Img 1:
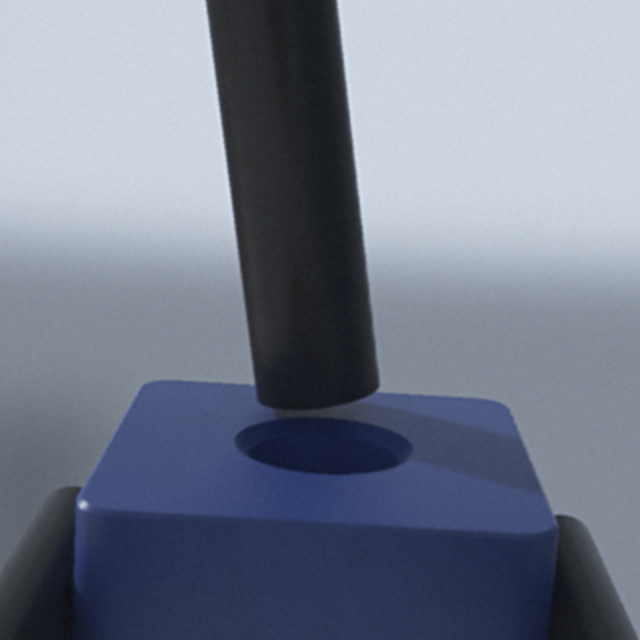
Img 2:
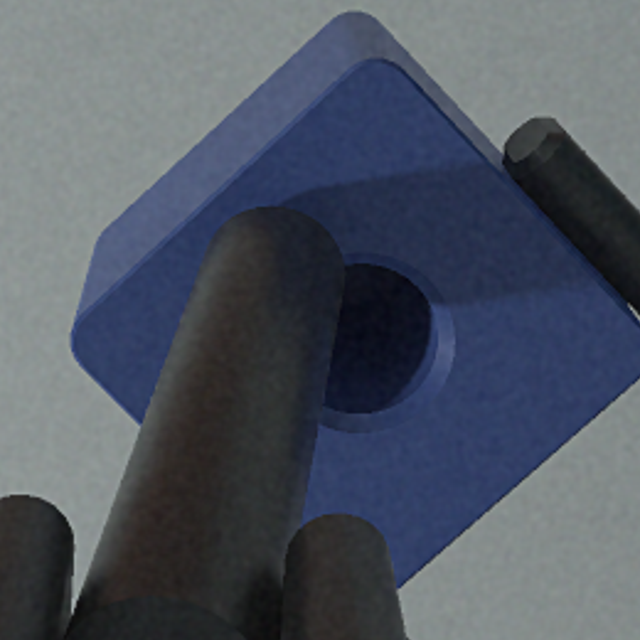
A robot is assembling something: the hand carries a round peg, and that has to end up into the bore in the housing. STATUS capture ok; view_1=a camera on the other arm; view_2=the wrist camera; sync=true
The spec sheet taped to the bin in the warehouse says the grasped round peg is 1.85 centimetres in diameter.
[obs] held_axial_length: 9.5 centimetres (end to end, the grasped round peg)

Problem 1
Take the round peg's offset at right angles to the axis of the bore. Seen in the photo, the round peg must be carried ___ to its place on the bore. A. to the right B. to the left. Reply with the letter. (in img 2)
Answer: A

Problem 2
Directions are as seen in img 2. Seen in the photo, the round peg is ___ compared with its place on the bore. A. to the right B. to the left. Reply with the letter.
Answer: B

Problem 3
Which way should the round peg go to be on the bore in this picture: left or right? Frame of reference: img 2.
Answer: right

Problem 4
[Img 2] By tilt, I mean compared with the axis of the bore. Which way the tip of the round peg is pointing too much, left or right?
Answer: It points too much to the right.

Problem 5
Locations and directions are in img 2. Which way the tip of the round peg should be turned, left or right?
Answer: It should be turned to the left.

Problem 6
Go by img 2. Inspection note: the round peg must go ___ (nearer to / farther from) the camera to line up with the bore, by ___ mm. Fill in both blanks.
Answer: Farther from, 12 mm

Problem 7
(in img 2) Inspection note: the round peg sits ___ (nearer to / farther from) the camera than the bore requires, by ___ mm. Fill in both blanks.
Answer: Nearer to, 12 mm

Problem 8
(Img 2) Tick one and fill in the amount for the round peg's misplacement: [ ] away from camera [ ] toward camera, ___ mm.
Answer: Toward camera, 12 mm

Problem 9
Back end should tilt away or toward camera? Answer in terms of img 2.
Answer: toward

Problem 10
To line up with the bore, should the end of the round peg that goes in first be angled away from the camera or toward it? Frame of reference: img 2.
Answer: away
